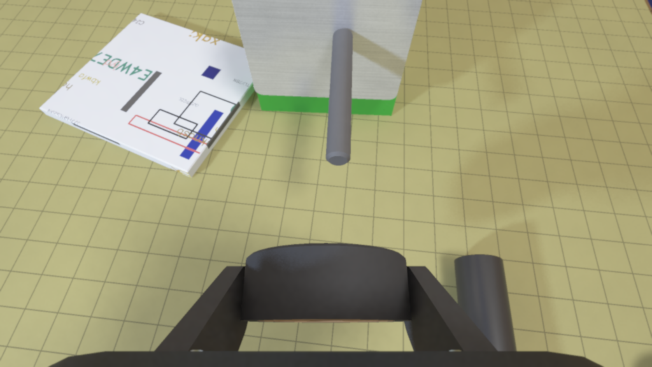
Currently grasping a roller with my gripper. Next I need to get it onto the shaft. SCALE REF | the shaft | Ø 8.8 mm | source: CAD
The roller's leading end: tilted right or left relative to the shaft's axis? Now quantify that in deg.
left, 3°

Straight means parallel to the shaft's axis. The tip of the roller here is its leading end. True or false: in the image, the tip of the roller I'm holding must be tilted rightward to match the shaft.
True

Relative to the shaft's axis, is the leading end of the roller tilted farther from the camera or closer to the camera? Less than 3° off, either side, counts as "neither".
closer

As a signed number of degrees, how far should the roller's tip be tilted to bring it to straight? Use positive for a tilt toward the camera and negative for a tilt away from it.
-5°

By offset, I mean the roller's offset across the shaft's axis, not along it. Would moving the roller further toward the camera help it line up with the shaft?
No

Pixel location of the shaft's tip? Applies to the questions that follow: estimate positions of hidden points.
(337, 160)

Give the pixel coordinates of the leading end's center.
(326, 260)

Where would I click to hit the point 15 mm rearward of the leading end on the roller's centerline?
(326, 315)

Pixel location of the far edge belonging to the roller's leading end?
(325, 272)

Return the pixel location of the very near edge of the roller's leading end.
(326, 242)

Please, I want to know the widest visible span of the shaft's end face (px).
18 px

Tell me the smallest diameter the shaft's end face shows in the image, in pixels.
10 px

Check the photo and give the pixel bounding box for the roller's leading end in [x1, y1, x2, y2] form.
[246, 242, 405, 272]

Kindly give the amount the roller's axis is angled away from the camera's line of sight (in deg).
80°

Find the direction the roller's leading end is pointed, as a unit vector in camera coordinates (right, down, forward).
[0.00, -0.92, 0.39]

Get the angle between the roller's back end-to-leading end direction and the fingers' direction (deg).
58°

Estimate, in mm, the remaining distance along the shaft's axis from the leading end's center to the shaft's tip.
36.8 mm

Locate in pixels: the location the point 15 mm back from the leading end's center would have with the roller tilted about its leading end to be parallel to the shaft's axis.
(323, 314)

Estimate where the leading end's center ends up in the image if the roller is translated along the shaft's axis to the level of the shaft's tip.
(331, 154)
